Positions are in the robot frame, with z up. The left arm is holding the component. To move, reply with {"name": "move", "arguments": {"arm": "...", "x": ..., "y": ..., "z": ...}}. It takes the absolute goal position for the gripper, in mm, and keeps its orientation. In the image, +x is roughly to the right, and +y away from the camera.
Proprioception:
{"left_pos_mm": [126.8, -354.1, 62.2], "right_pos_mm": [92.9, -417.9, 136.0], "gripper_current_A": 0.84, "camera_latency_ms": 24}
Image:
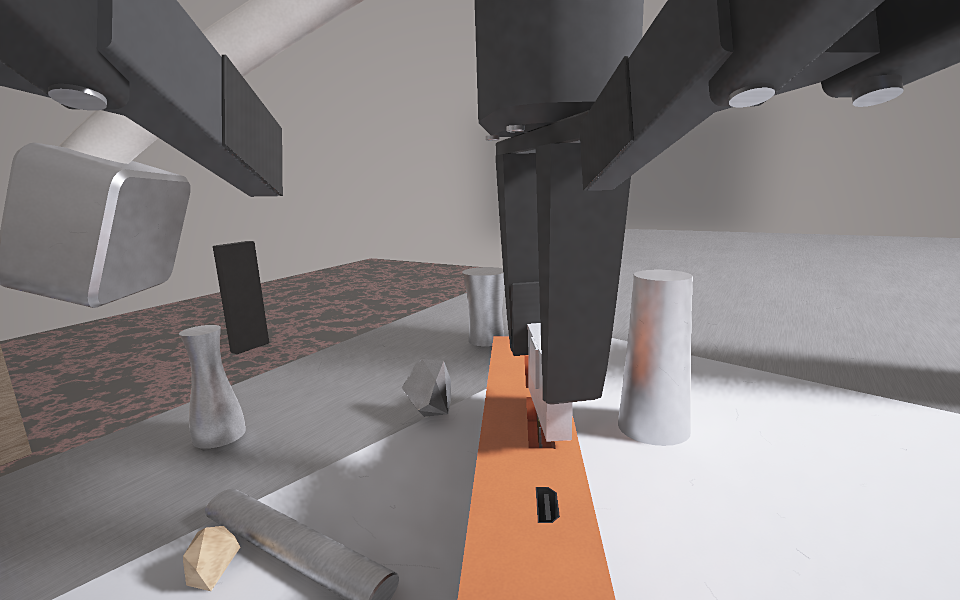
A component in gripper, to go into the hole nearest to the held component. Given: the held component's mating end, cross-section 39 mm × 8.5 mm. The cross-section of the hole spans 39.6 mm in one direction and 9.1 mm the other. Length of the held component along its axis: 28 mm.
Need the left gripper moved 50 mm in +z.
{"name": "move", "arguments": {"arm": "left", "x": 126.8, "y": -354.1, "z": 112.2}}
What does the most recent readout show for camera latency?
24 ms
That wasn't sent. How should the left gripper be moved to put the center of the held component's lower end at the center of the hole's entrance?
{"name": "move", "arguments": {"arm": "left", "x": 123.8, "y": -352.7, "z": 58.3}}
